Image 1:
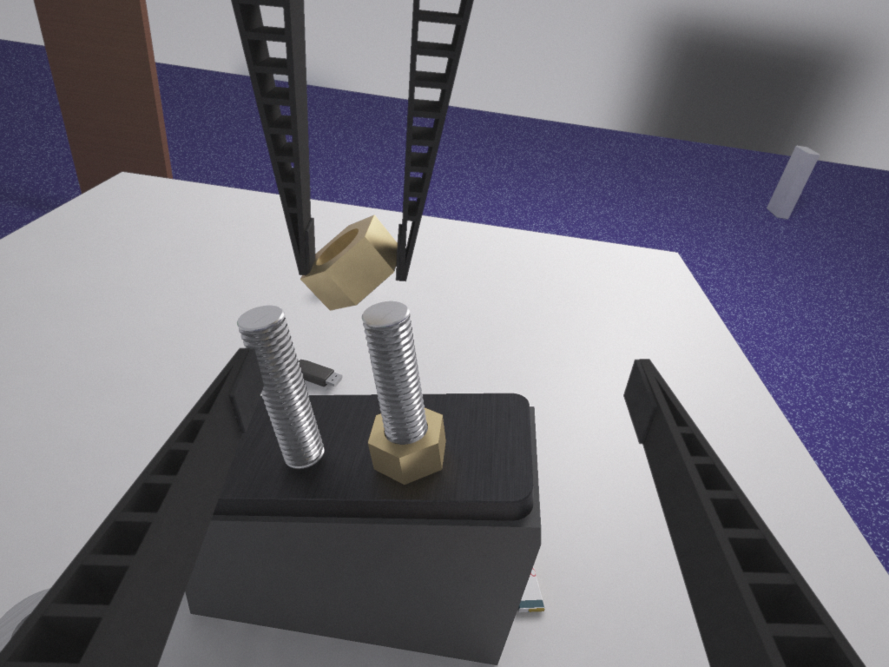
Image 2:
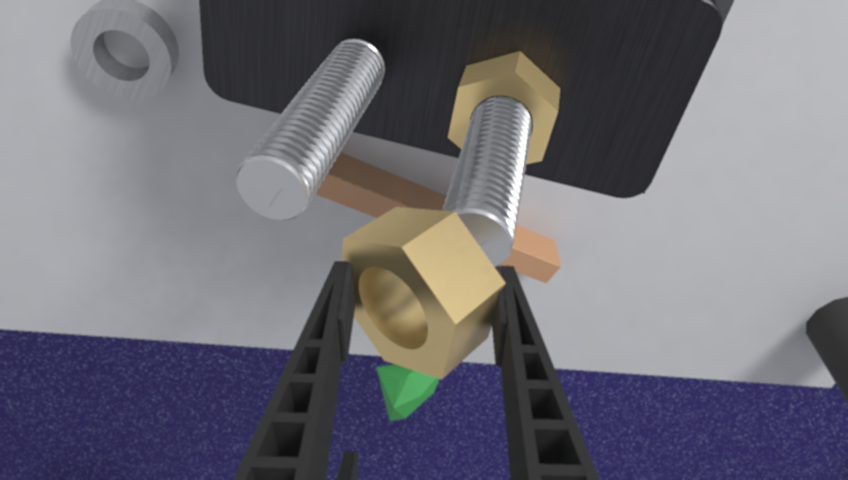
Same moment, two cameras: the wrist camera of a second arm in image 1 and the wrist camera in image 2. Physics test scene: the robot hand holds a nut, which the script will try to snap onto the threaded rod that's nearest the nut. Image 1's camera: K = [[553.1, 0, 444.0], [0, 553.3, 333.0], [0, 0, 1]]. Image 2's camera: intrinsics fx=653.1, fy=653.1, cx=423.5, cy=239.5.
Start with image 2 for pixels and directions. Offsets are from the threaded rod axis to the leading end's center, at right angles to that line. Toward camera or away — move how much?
1.0 mm away from the camera.
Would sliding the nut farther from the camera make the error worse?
No
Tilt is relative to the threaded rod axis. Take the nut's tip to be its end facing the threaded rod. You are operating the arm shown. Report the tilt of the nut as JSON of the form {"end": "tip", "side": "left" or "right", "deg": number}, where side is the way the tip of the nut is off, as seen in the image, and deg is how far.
{"end": "tip", "side": "right", "deg": 29}
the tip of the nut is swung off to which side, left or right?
right
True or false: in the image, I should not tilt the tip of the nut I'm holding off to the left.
False
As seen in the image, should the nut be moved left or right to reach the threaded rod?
Right
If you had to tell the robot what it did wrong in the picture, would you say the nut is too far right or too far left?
I'd say it's too far left.
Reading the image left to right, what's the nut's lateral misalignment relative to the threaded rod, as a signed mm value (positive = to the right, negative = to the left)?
-5.4 mm
